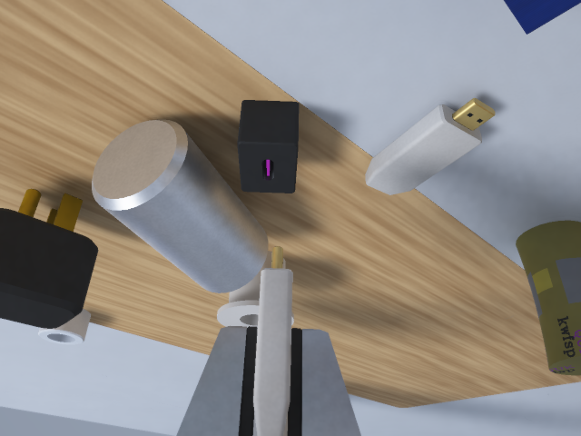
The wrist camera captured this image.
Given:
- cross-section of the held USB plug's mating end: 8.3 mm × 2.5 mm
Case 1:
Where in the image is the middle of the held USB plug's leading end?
(277, 254)
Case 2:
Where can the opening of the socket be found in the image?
(267, 170)
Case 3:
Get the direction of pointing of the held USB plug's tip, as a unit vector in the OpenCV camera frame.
[0.03, -0.85, 0.53]
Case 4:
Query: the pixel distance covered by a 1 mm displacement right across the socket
3.8
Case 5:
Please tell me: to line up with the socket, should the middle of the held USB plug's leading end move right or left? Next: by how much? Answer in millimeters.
left, 3 mm
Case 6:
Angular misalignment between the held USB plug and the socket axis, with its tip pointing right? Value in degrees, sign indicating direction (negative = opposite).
0
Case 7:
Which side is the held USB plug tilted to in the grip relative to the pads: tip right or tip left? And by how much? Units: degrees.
0°
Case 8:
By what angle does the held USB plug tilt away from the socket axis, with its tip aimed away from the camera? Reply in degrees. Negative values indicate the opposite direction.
-1
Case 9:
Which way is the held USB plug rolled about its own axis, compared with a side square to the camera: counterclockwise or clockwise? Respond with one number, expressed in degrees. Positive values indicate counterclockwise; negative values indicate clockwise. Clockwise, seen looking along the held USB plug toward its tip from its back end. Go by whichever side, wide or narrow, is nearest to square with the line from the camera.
0
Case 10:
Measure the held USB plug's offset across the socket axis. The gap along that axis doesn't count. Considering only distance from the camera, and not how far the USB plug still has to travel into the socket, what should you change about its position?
Move it farther from the camera
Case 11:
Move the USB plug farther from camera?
Yes
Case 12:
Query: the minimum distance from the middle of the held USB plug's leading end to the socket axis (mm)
4 mm
